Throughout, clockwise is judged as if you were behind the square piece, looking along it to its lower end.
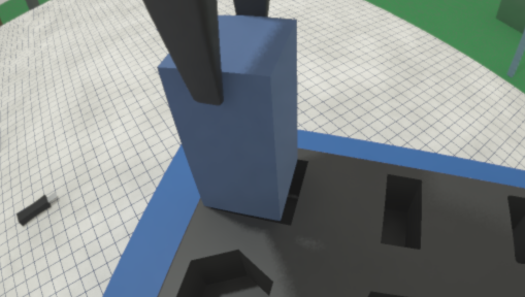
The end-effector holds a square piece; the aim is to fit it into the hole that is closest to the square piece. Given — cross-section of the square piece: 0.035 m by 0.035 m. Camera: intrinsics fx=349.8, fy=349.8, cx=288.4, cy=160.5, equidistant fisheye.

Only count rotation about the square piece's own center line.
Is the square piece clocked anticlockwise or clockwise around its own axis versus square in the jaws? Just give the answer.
Anticlockwise
